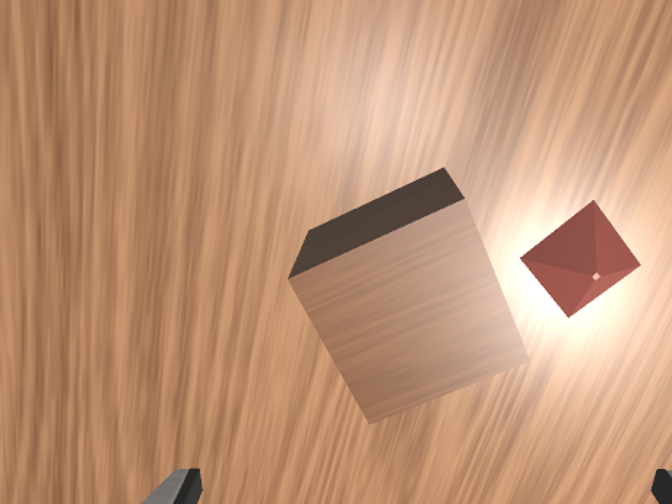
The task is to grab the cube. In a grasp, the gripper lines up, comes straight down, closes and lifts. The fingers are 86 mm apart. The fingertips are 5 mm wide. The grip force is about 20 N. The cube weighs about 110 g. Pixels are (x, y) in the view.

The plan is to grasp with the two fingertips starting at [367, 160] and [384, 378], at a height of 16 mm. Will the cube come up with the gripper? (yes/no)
yes
